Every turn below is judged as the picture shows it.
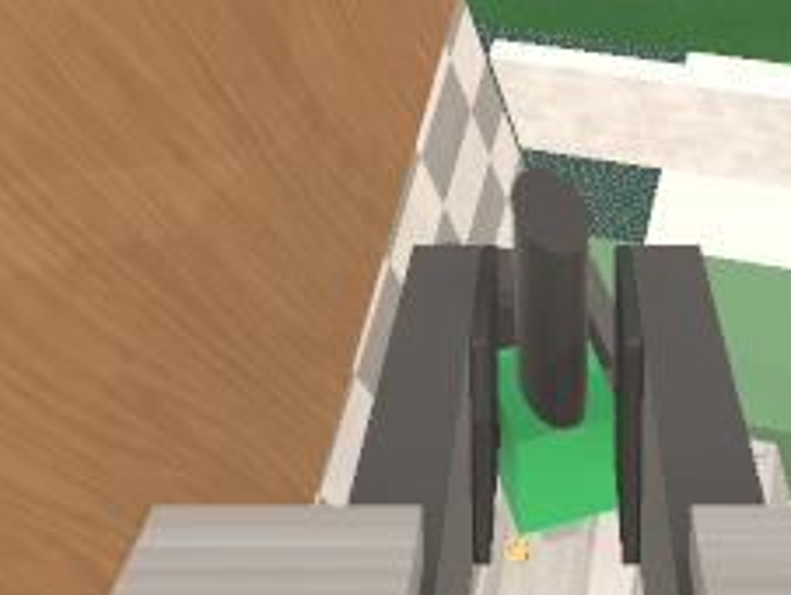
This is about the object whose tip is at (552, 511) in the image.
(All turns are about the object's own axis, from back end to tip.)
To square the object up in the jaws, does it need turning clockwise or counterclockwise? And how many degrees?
18° clockwise

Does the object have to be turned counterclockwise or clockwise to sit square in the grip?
Clockwise
